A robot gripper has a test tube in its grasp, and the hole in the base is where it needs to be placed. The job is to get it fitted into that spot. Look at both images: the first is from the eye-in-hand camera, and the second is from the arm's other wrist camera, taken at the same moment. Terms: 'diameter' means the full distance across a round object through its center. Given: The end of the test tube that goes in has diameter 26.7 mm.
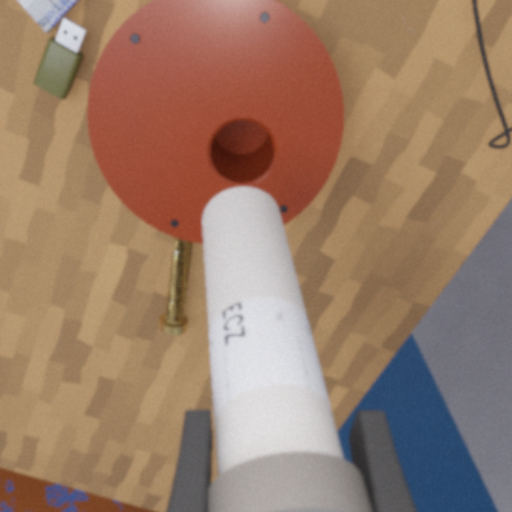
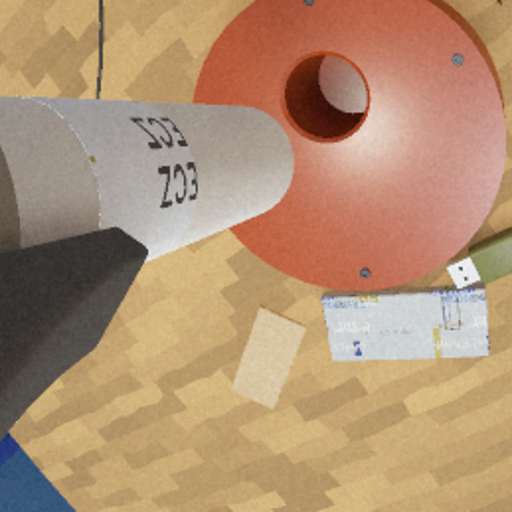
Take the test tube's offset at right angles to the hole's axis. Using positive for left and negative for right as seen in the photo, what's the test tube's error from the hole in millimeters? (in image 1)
+1.3 mm
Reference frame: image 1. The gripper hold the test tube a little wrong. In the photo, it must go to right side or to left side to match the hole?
Right side
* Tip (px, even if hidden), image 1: (241, 219)
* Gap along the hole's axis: 78.7 mm
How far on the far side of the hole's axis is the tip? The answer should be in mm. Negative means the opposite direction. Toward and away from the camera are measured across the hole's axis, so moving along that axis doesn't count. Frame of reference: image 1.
-1.5
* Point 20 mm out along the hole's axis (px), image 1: (242, 167)
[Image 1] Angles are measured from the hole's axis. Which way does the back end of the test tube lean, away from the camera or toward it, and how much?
Away from the camera, 11 degrees.
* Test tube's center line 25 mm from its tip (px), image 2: (198, 169)
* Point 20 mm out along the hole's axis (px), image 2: (308, 108)
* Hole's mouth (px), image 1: (242, 153)
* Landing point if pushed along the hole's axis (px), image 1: (239, 150)
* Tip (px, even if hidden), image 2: (242, 161)
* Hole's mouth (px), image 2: (324, 97)
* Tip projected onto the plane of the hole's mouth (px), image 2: (325, 102)
